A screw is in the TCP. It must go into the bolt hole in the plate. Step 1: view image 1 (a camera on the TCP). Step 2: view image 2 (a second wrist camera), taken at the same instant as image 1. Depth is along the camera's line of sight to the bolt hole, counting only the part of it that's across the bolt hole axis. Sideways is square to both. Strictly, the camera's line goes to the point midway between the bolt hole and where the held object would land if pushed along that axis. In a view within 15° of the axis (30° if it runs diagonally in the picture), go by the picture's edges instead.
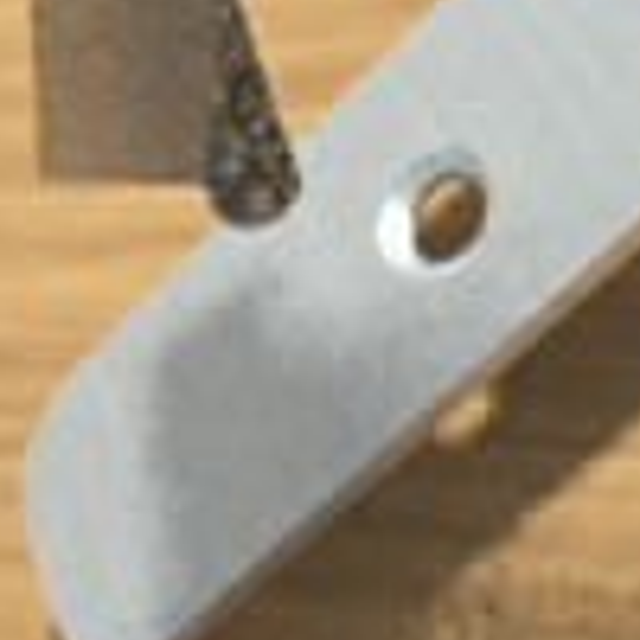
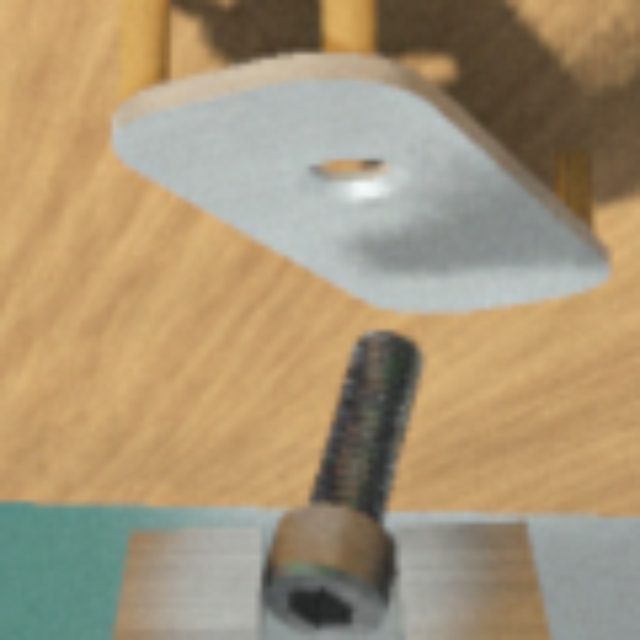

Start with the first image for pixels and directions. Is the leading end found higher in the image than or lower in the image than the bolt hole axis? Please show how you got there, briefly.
Leading end at [256, 194], bolt hole at [436, 213]
Gap along the axis ≈ 18.2 mm
Pushed straight in, it lands at [395, 265]
Its miss has a component of 64.9 px toward the bottom of the picture
Scale that way ≈ 11.41 px/mm
Offset = 64.9 / 11.41 = 5.7 mm
Answer: Lower

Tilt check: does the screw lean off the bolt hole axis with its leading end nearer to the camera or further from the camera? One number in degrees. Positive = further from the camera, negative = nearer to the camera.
13

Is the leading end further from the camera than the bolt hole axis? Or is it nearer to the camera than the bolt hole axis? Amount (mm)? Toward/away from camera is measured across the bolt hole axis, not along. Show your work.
The first image: leading end at [256, 194], bolt hole at [436, 213]
The second image: leading end at [389, 353], bolt hole at [351, 179]
Let g be the gap along the axis, d the offset away from the first image's camera, and s the offset downward in the first image
s ≈ 5.7 mm
In the first image it looks 13.5 mm out along the axis: 0.7 g + 0.72 d - 0.02 s = 13.5
In the second image it looks 18.7 mm out along the axis: 0.94 g + 0.27 d + 0.23 s = 18.7
Solving: g = 18.1 mm, d = 1.3 mm
Answer: 1.3 mm further

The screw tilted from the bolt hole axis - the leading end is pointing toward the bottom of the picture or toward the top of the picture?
Down

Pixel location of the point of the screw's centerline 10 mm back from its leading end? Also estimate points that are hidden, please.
[225, 112]

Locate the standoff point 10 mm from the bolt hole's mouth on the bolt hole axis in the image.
[363, 173]

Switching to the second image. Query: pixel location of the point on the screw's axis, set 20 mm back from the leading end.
[349, 500]

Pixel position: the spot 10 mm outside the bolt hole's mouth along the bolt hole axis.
[354, 268]

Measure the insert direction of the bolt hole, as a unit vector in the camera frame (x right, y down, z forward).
[-0.02, -0.96, 0.27]

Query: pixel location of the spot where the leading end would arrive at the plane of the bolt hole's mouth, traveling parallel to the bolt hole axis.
[383, 193]

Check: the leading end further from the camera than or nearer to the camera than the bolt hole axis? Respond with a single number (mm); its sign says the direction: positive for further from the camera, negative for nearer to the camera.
4.7

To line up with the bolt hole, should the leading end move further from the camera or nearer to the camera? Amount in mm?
4.7 mm nearer
